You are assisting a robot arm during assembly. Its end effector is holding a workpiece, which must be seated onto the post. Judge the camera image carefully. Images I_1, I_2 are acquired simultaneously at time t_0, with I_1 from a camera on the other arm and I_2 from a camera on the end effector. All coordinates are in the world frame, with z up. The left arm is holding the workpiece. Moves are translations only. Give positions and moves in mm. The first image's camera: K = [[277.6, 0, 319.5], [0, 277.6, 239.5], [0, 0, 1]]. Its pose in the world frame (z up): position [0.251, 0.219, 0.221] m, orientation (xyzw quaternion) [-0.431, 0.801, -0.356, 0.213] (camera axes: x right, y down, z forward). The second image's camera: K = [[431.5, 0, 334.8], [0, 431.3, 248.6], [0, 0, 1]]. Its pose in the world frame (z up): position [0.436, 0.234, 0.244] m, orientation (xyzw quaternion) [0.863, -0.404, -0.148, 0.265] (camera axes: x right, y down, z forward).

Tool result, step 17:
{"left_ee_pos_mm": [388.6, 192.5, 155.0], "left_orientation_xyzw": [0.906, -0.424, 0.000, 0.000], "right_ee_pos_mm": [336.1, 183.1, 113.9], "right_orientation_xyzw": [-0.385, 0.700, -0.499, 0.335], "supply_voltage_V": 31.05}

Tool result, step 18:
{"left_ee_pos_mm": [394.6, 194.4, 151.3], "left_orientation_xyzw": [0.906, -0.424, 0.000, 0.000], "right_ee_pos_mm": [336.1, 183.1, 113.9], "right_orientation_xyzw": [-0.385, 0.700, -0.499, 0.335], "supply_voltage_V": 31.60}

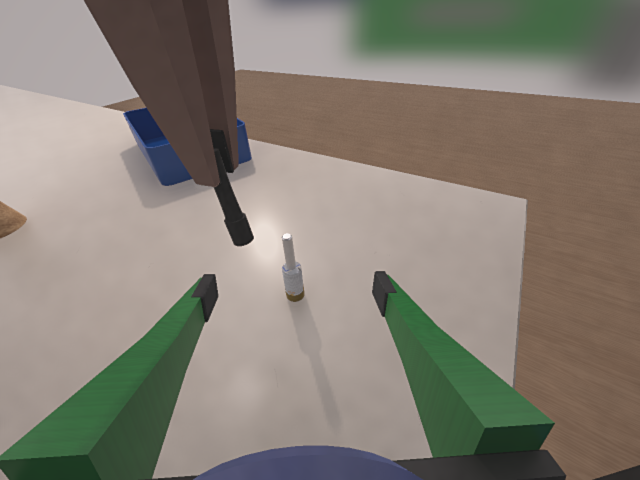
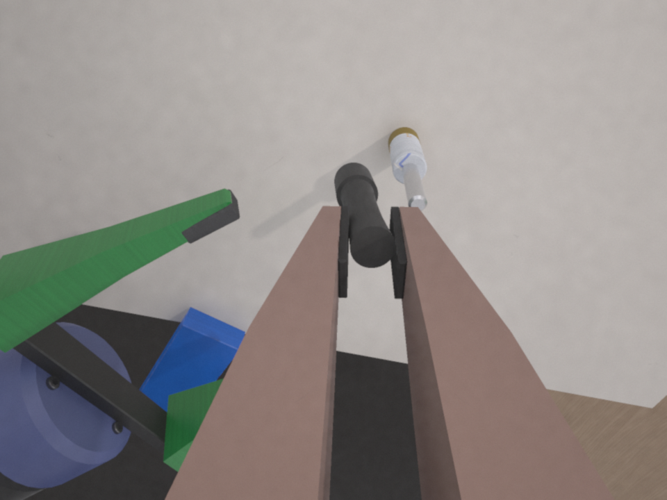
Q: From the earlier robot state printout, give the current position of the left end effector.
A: [394.6, 194.4, 151.3]
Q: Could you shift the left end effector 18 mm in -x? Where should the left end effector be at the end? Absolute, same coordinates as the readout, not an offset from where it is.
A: [376.6, 194.4, 151.3]
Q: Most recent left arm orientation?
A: [0.906, -0.424, 0.000, 0.000]
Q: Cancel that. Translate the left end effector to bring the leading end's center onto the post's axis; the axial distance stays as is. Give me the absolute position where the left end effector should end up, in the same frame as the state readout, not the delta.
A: [398.0, 165.0, 151.3]
